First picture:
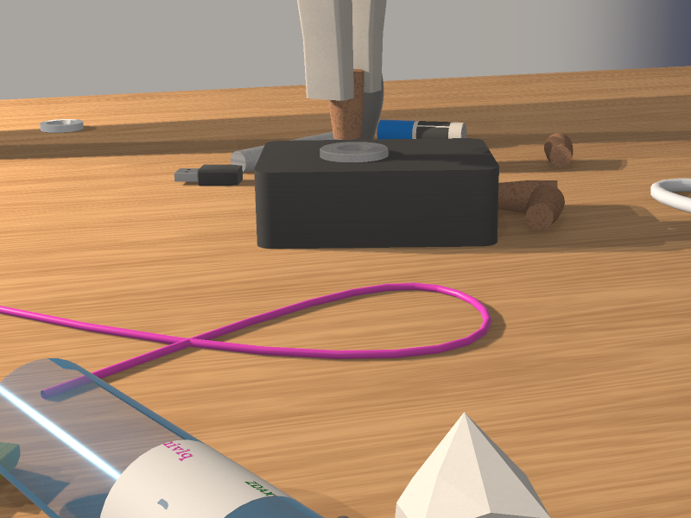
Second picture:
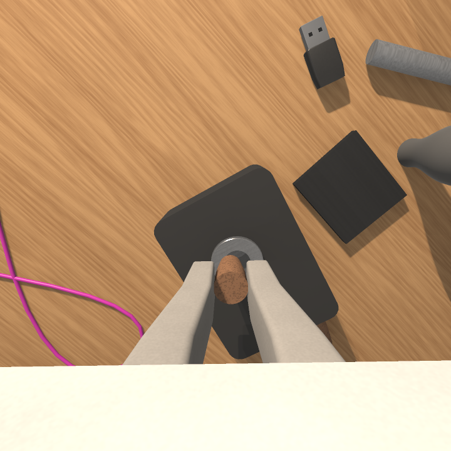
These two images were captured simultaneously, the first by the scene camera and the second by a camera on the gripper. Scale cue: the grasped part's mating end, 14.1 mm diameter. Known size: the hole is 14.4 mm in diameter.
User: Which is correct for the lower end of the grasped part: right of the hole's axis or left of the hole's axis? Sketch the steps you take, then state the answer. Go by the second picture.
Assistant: Tip at [230, 265], hole at [237, 263]
Gap along the axis ≈ 4.8 mm
Pushed straight in, it lands at [230, 261]
Its miss has a component of 6.9 px left
Scale that way ≈ 1.89 px/mm
Offset = 6.9 / 1.89 = 3.7 mm
Answer: left
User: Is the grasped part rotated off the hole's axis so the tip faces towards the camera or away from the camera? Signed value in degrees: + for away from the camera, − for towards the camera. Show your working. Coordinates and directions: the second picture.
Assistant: If it were straight, the grasped part would be seen about 22° from end-on
It's seen about 21° from end-on
Its back end leans 22 - 21 = 1° towards the camera, so its tip points away from the camera
Answer: 1
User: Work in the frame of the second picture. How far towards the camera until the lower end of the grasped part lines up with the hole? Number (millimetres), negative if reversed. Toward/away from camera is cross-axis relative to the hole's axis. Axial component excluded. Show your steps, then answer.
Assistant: The second picture: tip at [230, 265], hole at [237, 263]
The first picture: tip at [347, 137], hole at [353, 147]
Let g be the gap along the axis, d the offset away from the second picture's camera, and s the offset to the right in the second picture
s ≈ -3.7 mm
In the second picture it looks 0.7 mm out along the axis: 0.38 g + 0.93 d + 0.03 s = 0.7
In the first picture it looks 4.3 mm out along the axis: 0.98 g - 0.08 d + 0.16 s = 4.3
Solving: g = 4.9 mm, d = -1.1 mm
Answer: -1.1
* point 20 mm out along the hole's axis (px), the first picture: [353, 98]
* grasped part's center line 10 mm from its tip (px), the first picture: [346, 112]
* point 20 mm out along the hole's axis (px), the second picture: [238, 279]
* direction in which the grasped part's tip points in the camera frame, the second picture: [0.01, -0.24, 0.97]
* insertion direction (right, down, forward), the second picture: [0.00, -0.26, 0.97]
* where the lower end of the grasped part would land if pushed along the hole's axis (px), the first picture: [347, 149]
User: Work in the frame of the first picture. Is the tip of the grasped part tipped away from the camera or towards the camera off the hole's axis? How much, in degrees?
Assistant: 0 degrees
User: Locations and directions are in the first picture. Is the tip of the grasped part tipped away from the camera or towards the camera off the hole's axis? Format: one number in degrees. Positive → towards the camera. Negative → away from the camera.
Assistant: 0
